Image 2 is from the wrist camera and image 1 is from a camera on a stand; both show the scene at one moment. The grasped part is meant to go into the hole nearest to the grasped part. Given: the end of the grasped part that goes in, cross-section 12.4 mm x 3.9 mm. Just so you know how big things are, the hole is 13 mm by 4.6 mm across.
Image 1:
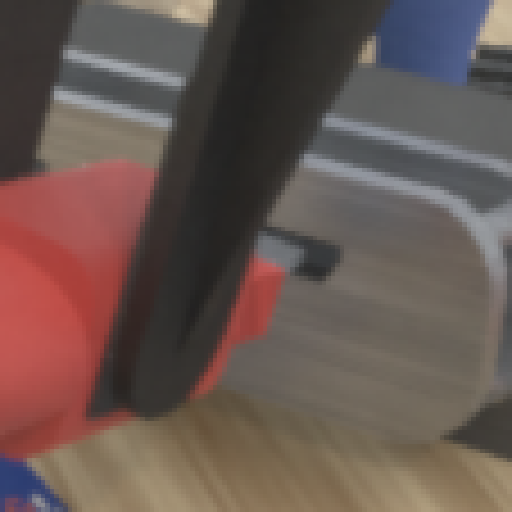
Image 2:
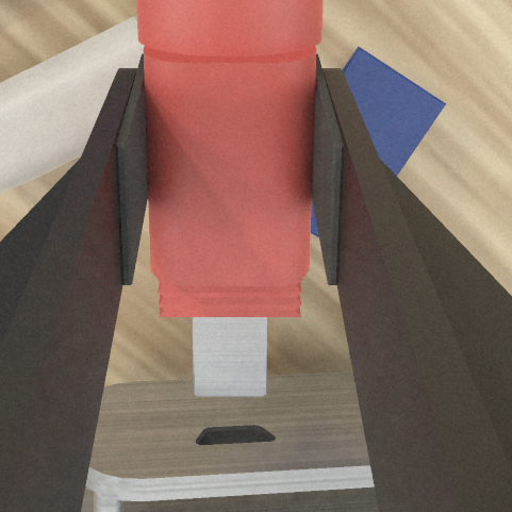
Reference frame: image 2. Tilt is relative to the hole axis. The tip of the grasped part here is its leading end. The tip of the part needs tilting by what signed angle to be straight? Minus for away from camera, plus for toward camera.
+7°
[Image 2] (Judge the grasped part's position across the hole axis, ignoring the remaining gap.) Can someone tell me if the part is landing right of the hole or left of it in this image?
It's landing left of it.
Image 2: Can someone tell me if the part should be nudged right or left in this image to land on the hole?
It should be nudged right.
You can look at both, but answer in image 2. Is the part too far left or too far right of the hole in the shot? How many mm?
Left, 1 mm
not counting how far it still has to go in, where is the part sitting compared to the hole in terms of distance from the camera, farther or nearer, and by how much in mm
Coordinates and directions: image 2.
nearer, 4 mm
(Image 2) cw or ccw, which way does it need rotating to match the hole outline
ccw
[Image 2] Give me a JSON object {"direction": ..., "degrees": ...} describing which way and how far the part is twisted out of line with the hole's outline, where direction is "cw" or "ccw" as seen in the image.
{"direction": "cw", "degrees": 8}
